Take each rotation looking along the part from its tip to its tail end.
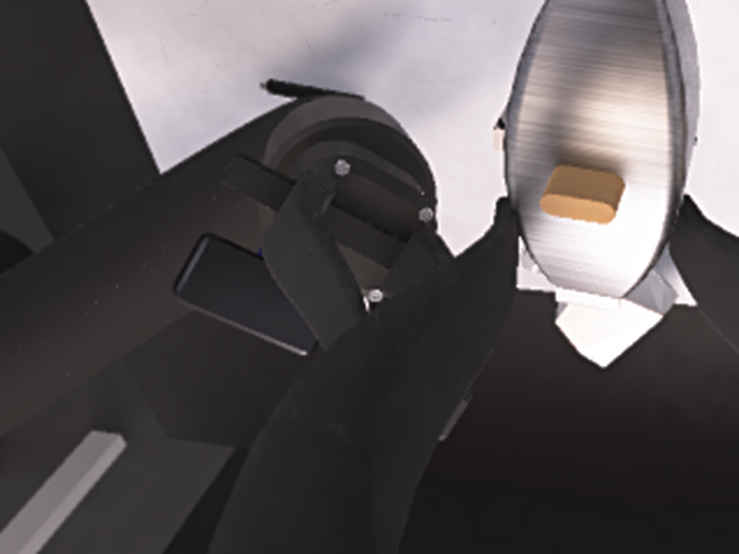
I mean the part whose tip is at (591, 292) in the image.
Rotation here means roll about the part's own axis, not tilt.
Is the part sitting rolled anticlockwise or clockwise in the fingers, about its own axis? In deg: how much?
Anticlockwise, 16°

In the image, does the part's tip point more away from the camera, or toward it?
Away

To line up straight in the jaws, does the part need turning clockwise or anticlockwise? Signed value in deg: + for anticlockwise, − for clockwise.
-16
